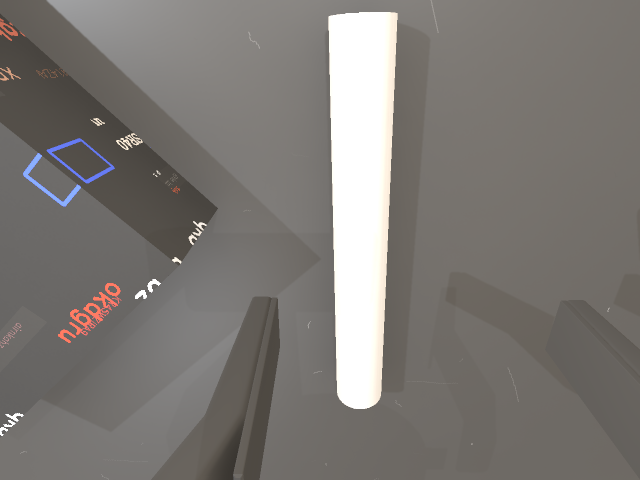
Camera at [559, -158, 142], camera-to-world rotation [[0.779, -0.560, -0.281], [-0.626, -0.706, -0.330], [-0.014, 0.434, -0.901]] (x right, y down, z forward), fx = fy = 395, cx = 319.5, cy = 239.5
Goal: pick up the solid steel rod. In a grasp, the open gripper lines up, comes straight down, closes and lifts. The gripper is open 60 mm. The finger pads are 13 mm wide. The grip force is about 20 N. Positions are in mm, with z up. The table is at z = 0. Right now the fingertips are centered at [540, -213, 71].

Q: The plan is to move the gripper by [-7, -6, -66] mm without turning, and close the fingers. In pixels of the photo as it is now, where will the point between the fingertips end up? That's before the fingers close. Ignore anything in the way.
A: [372, 235]

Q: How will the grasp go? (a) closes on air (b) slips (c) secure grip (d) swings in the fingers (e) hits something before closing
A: c

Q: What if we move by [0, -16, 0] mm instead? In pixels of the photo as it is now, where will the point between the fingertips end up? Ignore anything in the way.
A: [451, 366]
